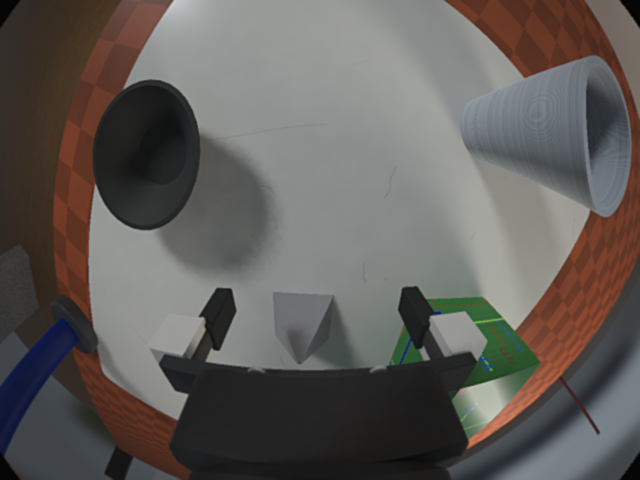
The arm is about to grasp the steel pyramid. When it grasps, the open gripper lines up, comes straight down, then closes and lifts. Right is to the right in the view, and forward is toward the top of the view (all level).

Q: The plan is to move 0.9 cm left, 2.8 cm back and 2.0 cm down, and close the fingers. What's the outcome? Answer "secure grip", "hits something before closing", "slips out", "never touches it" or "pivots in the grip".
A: never touches it

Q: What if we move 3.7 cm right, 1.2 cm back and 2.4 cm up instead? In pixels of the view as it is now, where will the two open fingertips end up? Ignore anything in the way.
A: (310, 356) and (475, 338)

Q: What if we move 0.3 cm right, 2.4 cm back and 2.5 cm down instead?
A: (257, 309) and (386, 307)
